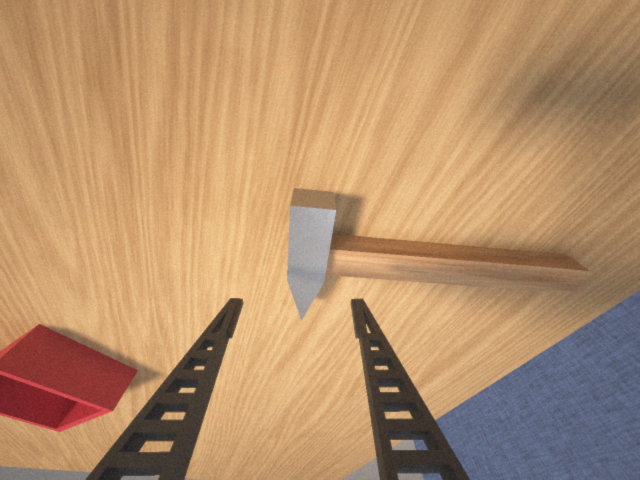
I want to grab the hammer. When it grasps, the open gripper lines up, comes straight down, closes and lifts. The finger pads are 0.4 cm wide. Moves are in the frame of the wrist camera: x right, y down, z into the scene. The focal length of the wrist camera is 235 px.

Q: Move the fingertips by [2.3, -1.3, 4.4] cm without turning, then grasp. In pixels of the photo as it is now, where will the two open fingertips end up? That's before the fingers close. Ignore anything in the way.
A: [295, 266] and [374, 267]

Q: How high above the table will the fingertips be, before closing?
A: 1.2 cm

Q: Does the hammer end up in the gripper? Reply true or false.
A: false

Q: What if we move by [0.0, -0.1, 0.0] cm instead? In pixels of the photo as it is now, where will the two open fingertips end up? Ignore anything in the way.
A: [243, 298] and [350, 298]

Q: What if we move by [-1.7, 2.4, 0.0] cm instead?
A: [211, 344] and [318, 344]

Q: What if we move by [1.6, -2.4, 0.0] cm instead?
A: [272, 256] and [379, 257]

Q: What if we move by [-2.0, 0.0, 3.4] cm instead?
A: [230, 287] and [315, 288]

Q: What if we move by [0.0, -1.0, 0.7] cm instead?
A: [247, 279] and [348, 279]

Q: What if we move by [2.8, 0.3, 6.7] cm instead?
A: [304, 283] and [374, 284]

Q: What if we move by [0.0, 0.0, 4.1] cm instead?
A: [262, 285] and [343, 286]

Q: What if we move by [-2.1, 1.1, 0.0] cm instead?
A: [203, 320] and [311, 320]
